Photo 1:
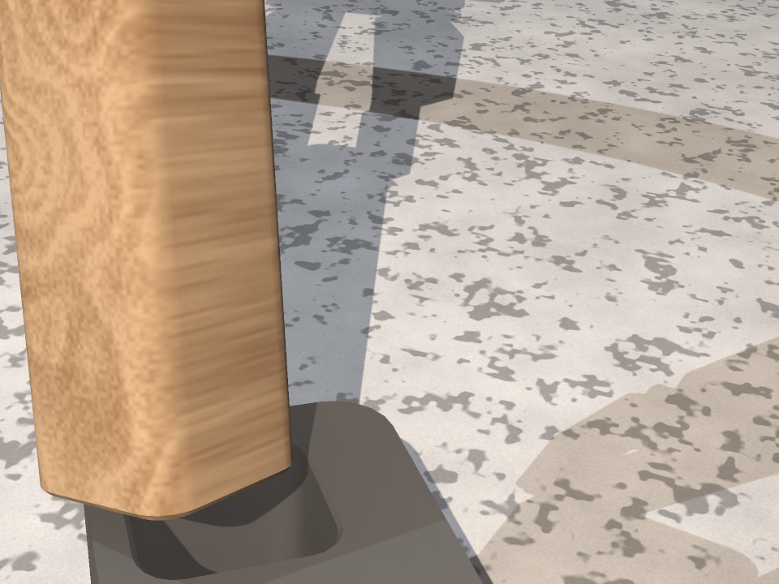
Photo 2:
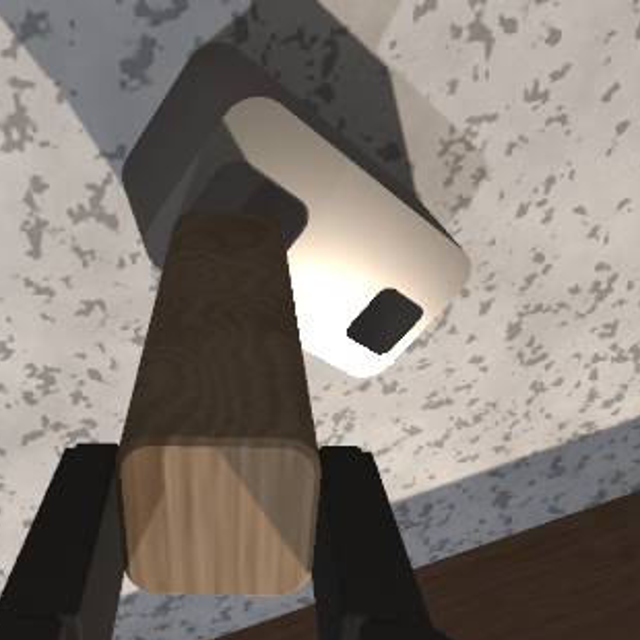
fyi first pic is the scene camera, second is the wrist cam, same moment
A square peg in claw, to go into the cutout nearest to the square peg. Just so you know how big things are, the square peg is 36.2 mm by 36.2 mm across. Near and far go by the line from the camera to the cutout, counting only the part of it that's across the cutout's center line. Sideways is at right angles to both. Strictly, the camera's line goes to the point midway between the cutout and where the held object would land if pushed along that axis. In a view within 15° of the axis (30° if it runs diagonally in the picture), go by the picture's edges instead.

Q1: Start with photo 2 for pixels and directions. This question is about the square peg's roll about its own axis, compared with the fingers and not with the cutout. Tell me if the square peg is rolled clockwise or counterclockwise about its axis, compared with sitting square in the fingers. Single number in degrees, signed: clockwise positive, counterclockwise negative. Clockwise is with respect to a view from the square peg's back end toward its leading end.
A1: 0
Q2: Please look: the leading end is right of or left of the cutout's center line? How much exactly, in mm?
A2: left, 9.3 mm
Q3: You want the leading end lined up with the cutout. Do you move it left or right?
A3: right
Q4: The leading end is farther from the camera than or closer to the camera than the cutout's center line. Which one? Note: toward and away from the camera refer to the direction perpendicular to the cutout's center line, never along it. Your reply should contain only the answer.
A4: farther
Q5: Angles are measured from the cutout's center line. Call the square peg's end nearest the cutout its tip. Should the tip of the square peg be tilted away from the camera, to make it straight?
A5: No
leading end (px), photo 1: [169, 478]
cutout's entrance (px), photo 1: [227, 499]
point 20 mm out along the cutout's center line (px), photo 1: [225, 412]
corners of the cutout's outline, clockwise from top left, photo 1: [116, 458], [296, 430], [347, 545], [143, 582]
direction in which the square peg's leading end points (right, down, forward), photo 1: [0.05, 0.98, 0.17]
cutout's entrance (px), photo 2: [240, 231]
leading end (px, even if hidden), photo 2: [227, 268]
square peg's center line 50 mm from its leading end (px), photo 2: [225, 327]
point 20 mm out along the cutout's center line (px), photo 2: [257, 262]
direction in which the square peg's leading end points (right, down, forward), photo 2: [-0.01, -0.58, 0.82]
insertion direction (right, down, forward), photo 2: [-0.26, -0.72, 0.64]
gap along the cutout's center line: 7.4 mm
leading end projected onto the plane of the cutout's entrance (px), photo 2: [222, 256]
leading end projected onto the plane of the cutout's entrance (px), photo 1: [171, 510]
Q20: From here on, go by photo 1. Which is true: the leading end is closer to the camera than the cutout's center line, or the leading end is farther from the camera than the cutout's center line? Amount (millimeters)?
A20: closer, 2.1 mm
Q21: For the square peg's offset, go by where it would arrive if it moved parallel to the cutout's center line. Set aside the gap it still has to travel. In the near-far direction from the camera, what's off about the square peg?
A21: It's too near the camera.
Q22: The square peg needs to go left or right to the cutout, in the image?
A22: Right
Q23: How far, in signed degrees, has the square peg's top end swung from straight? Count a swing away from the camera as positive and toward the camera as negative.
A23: +19°
